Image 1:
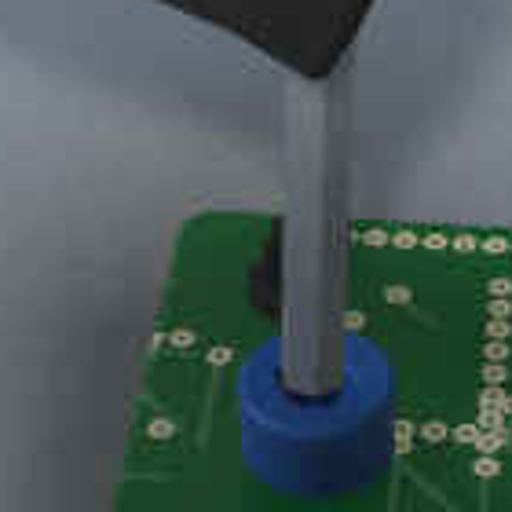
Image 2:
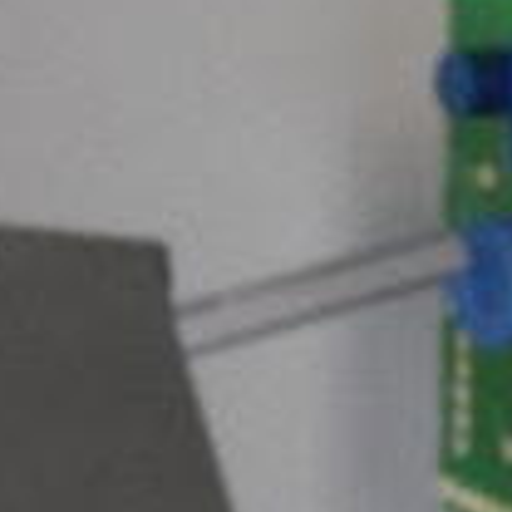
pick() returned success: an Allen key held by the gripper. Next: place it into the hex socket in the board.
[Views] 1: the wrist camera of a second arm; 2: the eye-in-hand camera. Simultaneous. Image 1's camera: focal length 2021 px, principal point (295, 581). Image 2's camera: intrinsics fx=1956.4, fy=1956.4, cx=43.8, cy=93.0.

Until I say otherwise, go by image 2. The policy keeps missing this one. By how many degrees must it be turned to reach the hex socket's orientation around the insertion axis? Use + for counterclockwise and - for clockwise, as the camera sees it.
16°
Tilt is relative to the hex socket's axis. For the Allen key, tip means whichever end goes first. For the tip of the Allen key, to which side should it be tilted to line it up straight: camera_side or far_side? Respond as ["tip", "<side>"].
["tip", "far_side"]
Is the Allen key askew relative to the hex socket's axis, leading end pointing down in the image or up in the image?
up
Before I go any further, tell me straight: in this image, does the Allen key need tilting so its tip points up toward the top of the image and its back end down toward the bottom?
No
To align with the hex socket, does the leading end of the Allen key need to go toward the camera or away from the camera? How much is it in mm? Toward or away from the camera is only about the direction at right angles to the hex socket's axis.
away, 0.5 mm
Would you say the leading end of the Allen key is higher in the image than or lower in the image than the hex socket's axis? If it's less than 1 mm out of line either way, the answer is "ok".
higher
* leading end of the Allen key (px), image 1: (311, 381)
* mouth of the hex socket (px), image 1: (317, 377)
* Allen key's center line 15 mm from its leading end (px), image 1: (317, 174)
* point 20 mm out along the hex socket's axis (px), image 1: (310, 138)
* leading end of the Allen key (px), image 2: (455, 251)
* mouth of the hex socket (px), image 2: (479, 283)
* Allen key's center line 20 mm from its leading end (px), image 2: (235, 316)
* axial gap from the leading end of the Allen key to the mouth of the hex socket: 2.4 mm
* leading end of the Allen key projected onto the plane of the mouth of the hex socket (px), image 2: (480, 249)
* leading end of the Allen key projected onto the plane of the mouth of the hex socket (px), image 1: (312, 406)
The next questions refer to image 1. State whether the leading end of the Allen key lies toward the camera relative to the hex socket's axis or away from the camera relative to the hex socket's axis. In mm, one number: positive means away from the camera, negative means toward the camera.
-2.7
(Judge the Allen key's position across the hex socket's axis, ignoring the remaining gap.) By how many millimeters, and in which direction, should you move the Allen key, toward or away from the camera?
2.7 mm away from the camera
